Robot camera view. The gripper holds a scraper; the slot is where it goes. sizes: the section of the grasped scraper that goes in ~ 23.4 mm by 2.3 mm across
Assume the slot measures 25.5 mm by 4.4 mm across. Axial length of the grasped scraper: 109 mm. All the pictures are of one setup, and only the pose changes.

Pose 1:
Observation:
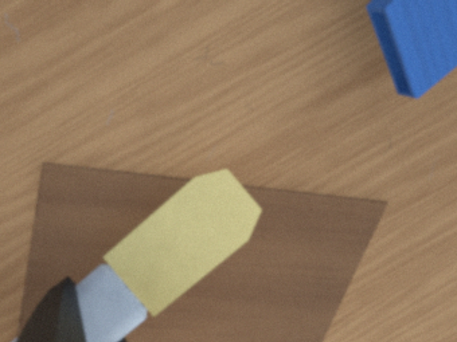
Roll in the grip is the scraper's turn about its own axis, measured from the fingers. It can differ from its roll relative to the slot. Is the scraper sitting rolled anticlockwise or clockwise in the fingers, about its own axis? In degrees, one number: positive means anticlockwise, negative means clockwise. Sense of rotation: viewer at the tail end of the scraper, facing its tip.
24
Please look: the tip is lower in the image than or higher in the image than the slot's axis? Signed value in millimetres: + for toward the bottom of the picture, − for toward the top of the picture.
1.9
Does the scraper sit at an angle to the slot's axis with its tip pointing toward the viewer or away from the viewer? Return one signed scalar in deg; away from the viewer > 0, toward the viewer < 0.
-4
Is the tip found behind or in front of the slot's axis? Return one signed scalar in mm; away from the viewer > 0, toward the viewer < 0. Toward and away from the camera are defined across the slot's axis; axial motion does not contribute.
1.1
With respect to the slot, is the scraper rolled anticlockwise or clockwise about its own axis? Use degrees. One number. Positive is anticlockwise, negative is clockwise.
32
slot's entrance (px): (391, 54)

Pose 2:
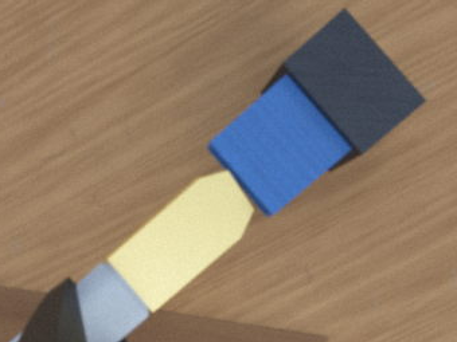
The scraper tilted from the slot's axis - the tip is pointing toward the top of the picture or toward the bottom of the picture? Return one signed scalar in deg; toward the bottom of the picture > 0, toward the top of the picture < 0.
0
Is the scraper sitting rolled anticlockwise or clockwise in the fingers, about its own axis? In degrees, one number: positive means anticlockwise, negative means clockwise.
0
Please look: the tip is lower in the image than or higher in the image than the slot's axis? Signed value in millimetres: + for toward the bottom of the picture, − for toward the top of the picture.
2.3
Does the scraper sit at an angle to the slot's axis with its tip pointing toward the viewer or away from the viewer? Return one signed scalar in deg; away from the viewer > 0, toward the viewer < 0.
0
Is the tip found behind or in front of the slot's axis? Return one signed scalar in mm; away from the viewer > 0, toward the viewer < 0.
-2.3
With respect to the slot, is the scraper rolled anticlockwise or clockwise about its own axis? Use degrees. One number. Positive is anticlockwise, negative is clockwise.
-25
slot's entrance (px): (239, 180)
